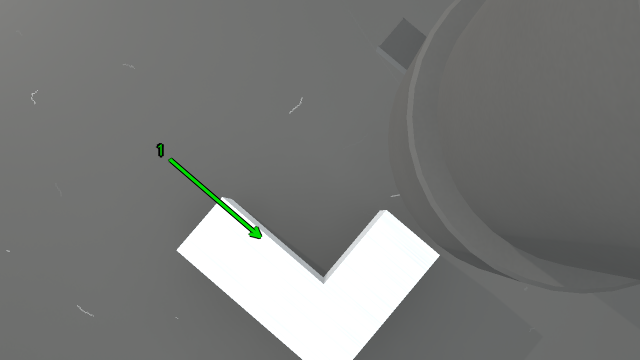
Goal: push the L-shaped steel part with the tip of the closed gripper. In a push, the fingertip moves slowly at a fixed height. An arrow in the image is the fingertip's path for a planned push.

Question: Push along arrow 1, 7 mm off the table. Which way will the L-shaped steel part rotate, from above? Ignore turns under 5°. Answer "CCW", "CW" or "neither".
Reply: neither
